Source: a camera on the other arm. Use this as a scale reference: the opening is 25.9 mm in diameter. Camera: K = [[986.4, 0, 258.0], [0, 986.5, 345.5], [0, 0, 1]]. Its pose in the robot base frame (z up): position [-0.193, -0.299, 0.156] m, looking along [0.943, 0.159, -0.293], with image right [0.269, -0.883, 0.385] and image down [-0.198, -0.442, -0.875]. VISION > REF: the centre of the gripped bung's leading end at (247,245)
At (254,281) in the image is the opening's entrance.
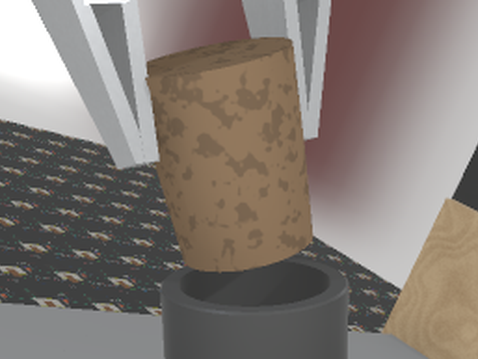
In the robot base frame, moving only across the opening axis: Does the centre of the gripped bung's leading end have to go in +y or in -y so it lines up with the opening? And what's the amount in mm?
-y, 2.7 mm
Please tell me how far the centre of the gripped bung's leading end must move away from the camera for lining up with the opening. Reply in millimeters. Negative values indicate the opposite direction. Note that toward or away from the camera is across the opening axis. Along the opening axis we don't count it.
-5.5
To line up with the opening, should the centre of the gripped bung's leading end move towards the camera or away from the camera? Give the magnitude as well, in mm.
towards, 5.5 mm
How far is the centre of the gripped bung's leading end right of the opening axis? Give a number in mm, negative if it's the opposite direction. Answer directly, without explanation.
-1.0
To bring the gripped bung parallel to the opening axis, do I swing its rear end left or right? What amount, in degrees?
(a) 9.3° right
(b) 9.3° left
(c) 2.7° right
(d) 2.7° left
a
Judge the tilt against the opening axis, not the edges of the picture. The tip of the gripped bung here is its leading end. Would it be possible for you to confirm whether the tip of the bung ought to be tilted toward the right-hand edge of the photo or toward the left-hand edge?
It ought to be tilted toward the left-hand edge.
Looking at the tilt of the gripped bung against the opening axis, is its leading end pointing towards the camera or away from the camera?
away
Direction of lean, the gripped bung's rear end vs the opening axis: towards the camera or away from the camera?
towards
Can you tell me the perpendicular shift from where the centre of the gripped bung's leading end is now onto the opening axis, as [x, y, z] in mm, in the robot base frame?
[-4.9, -2.7, 0.2]
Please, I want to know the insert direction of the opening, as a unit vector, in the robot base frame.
[0.17, -0.37, -0.92]
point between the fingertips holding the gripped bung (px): (222,152)
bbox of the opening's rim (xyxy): [178, 259, 330, 306]
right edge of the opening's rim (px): (330,280)
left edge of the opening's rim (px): (178,282)
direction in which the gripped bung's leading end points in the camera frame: [0.18, 0.89, 0.42]
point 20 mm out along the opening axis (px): (252,163)
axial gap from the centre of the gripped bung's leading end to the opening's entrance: 4.7 mm
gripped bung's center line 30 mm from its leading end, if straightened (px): (244,66)
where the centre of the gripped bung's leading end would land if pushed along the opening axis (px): (248,271)
